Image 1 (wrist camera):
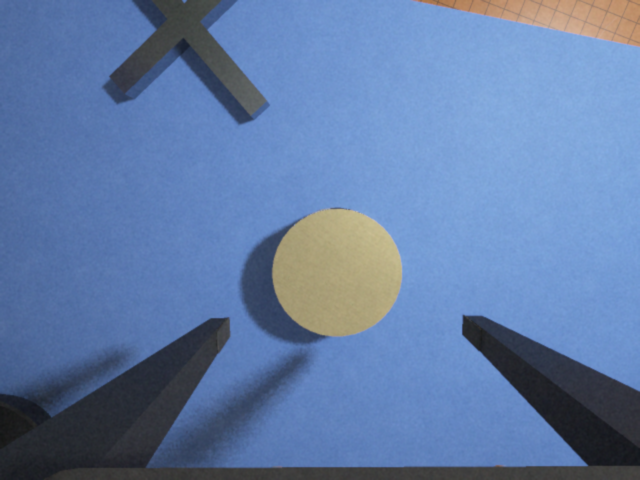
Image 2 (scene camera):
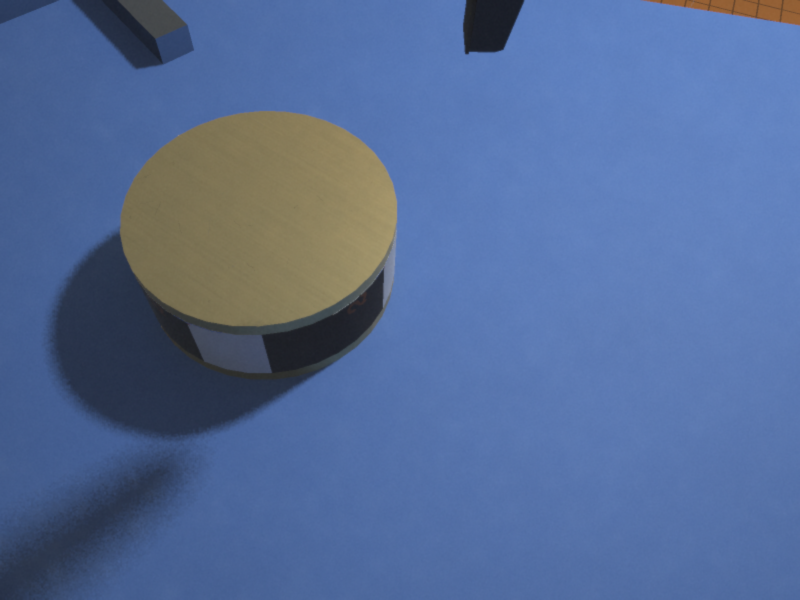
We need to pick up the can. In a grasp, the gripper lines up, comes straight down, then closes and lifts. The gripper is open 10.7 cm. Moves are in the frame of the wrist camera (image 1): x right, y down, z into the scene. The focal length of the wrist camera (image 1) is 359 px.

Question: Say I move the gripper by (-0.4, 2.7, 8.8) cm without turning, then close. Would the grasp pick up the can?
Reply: No
